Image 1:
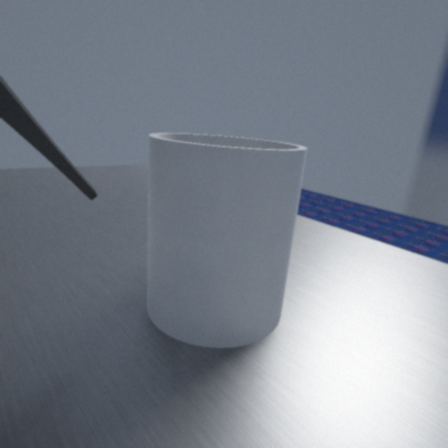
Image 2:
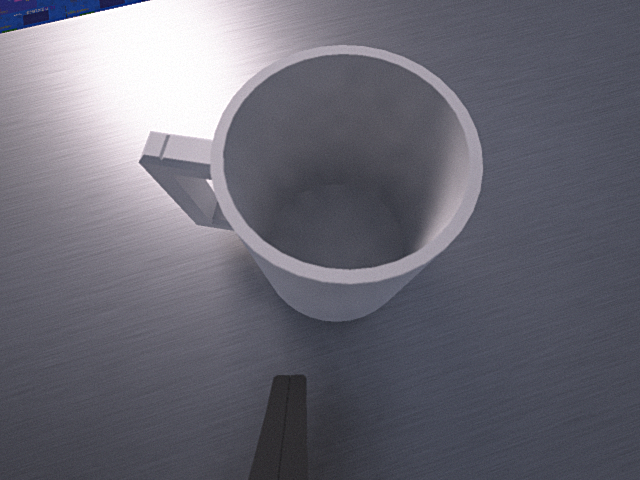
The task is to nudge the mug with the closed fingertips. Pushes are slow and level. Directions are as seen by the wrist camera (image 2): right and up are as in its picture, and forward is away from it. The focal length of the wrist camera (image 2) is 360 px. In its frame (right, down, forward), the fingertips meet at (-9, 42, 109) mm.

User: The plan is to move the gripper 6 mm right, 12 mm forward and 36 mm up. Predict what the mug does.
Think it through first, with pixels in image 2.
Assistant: The push goes from (290, 379) to (311, 257).
In image 2, it goes mostly up.
The center of mass is at (323, 216). Projected to the push's height, it's at (323, 194).
The push's line passes through the center of mass.
Pushing up, through the center of mass, slides it with almost no turn.
Answer: It slides along with almost no turn.
